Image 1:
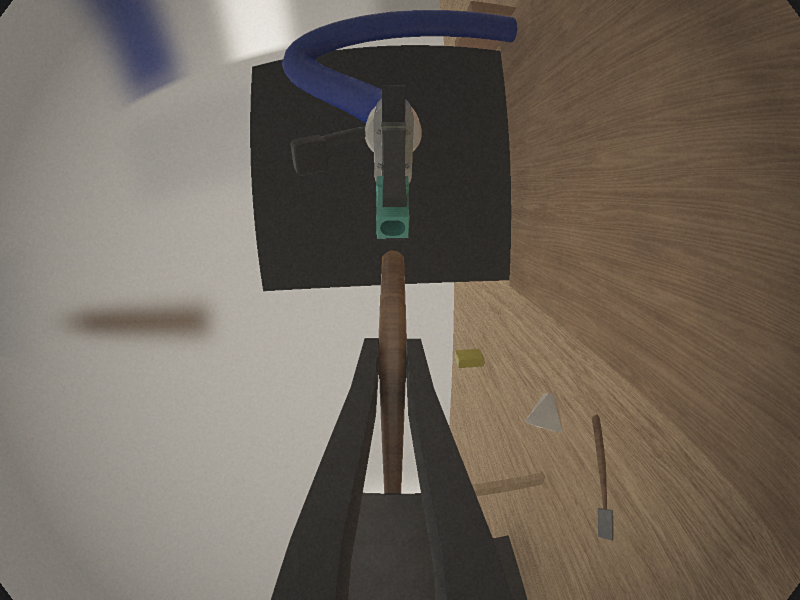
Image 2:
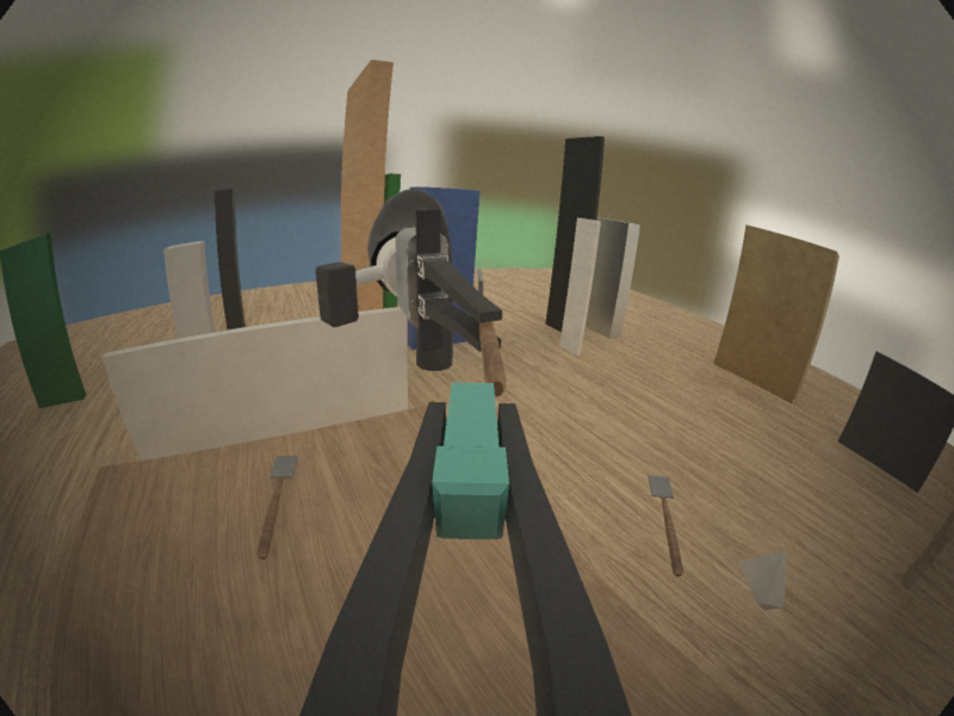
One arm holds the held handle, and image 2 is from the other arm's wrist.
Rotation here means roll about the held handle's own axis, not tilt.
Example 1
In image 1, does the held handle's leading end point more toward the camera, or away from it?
away
